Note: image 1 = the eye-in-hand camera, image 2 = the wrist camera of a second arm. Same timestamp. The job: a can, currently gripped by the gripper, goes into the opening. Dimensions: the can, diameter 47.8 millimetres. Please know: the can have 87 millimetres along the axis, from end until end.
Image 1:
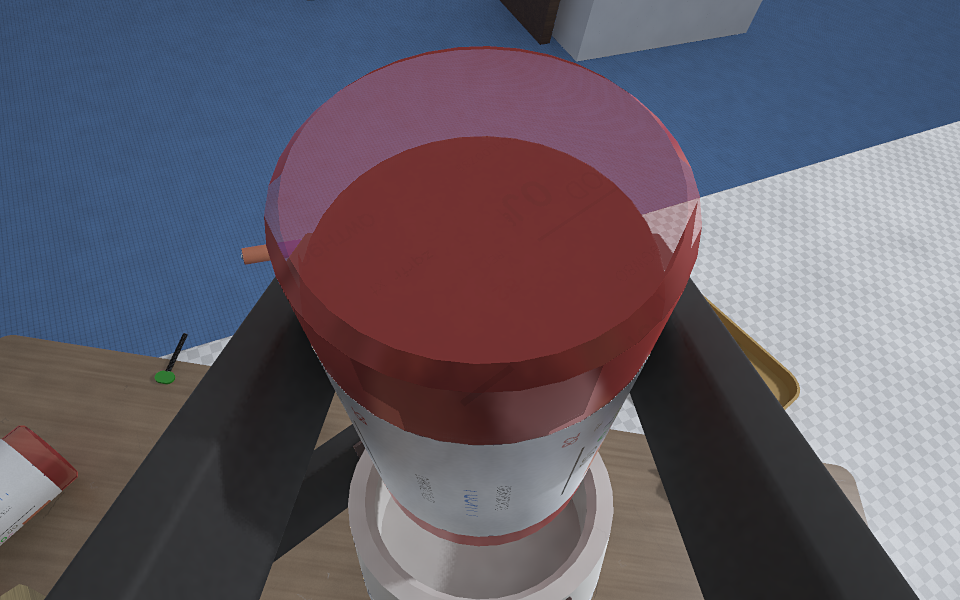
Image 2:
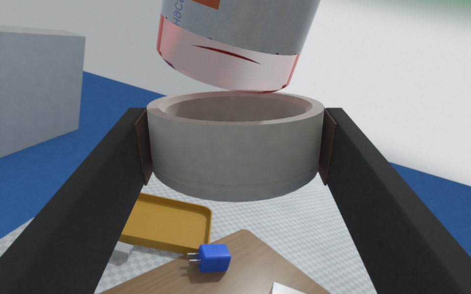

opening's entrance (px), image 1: (480, 487)
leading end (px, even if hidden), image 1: (482, 436)
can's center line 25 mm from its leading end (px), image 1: (482, 395)
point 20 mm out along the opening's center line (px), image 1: (480, 435)
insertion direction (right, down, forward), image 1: [0.00, 0.76, 0.65]
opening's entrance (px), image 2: (235, 102)
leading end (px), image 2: (224, 66)
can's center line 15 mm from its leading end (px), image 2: (235, 23)
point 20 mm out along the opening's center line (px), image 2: (235, 44)
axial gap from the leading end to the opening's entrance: 12.4 mm
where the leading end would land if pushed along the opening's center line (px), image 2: (224, 100)
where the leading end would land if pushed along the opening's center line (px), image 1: (481, 468)

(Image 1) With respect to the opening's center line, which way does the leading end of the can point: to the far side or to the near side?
far side

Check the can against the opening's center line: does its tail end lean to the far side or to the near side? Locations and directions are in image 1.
near side

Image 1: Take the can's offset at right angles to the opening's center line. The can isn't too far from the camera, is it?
Yes, it is.

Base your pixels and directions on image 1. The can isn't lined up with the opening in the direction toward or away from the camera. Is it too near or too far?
Too far
